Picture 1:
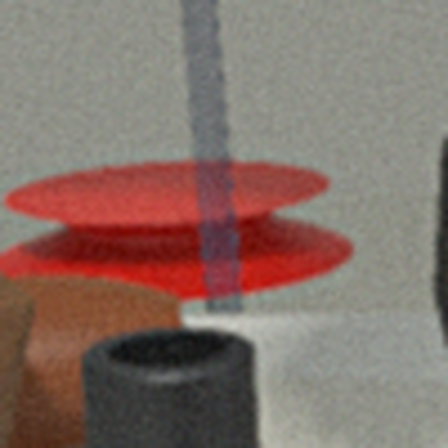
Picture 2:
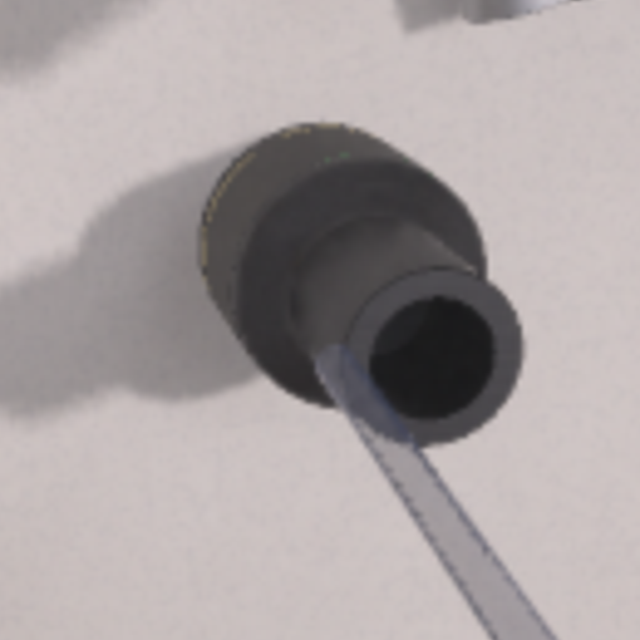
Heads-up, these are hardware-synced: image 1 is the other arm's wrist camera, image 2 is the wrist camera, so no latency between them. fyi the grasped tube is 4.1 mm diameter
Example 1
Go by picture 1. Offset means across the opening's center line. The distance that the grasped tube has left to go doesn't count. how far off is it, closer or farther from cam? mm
farther, 8.5 mm

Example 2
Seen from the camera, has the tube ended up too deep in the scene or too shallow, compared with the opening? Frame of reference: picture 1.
Too deep

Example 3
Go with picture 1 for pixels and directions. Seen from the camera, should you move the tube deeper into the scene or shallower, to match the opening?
Shallower

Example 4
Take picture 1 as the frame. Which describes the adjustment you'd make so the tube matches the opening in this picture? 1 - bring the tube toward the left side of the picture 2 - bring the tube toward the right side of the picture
1

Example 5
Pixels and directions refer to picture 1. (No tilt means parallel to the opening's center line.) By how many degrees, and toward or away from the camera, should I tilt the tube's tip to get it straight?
2 degrees, away from the camera.

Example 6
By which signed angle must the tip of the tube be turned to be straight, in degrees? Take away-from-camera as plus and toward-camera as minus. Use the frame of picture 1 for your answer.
+2°

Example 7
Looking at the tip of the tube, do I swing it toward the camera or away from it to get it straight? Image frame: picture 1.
Away

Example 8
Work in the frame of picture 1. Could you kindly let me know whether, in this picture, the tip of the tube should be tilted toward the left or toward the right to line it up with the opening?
The tip should be tilted toward the left.

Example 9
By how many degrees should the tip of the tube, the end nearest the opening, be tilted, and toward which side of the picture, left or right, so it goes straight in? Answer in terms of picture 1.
2° to the left

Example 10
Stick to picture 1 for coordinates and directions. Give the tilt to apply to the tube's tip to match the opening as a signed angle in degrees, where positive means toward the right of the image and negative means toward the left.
-2°
